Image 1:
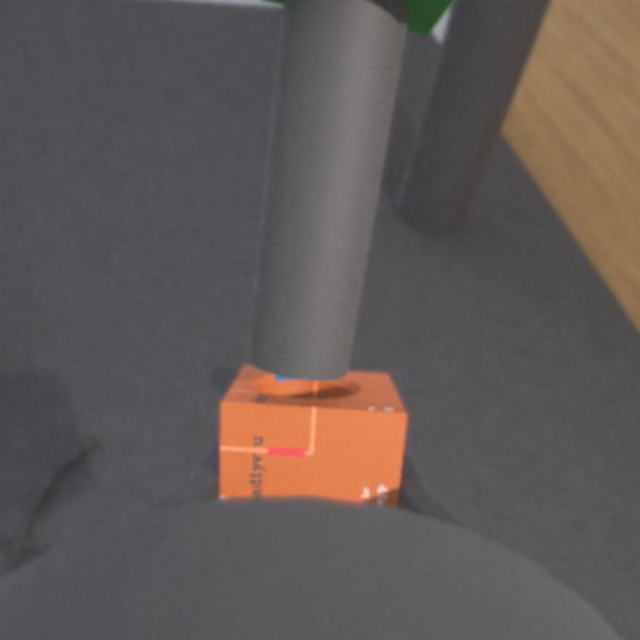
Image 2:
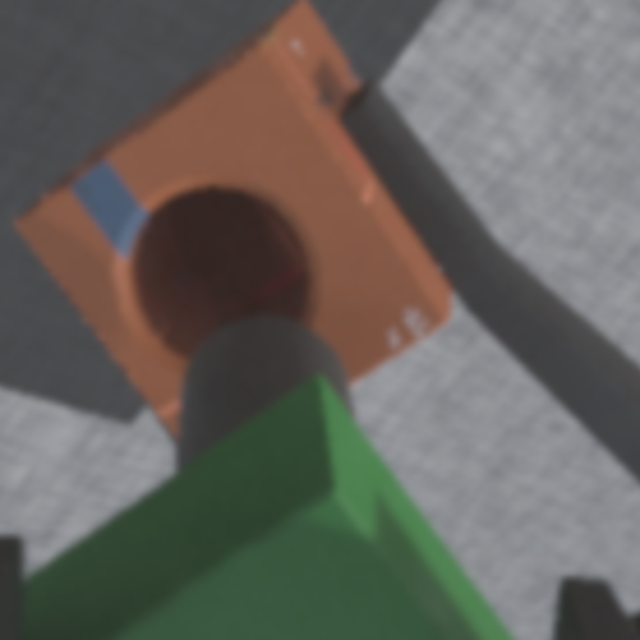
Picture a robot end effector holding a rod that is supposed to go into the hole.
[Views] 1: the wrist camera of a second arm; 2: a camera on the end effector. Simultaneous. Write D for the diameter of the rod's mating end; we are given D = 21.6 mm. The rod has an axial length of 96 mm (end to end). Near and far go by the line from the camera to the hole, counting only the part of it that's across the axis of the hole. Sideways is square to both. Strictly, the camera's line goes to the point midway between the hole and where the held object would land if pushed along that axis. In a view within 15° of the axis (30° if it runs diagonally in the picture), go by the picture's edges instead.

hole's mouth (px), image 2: (217, 281)

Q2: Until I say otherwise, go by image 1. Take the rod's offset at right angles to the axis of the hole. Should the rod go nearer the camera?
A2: No
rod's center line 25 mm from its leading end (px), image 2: (269, 466)

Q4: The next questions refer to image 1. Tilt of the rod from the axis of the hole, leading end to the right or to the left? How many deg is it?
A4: 5.1° left

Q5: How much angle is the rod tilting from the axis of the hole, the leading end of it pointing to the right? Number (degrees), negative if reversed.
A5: -5.1
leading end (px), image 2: (265, 400)
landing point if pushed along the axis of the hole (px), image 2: (272, 383)

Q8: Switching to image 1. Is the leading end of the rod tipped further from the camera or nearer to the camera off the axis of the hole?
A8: further

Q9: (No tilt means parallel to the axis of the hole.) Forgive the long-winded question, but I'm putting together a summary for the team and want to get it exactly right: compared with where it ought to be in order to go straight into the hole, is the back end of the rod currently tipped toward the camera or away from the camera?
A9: Toward
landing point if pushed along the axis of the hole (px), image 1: (295, 399)
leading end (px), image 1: (297, 364)
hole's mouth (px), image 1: (306, 385)

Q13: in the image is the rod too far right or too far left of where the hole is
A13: too far left

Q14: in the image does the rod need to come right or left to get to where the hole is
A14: right
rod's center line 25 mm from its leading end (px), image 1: (314, 241)
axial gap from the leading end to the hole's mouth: 7.7 mm
